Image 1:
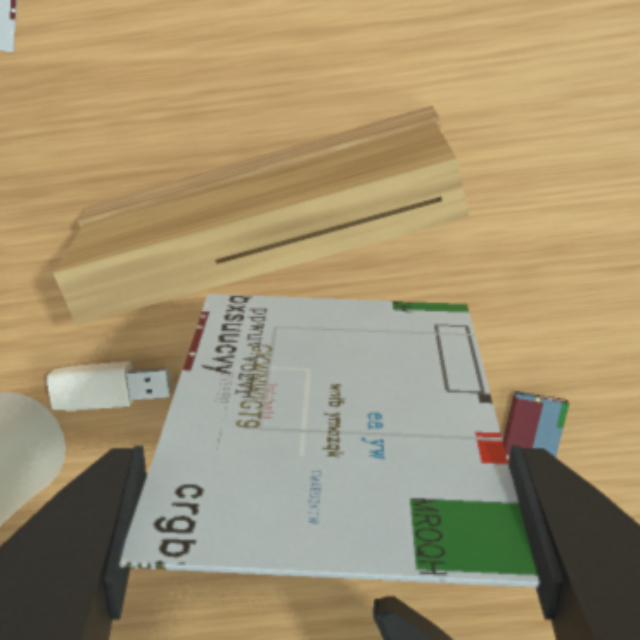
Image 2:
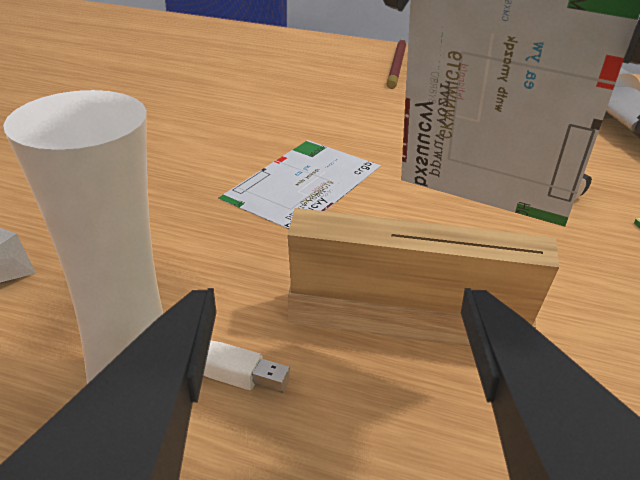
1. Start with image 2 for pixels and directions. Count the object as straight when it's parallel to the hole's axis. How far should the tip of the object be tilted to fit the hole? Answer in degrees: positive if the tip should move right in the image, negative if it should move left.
-3°

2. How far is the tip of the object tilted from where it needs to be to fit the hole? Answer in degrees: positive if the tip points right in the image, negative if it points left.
+3°

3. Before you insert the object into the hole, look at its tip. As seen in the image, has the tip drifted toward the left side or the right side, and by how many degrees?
The right side, 3 degrees

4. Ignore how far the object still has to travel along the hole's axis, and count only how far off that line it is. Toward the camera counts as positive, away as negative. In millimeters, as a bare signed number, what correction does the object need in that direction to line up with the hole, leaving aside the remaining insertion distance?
-5.9

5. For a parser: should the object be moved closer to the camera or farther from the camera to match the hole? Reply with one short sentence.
It should be moved farther from the camera.

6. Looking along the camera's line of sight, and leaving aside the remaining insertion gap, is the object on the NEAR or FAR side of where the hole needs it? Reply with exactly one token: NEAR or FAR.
NEAR

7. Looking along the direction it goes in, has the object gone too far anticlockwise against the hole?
No

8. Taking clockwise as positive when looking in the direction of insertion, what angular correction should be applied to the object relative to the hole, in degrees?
-17°
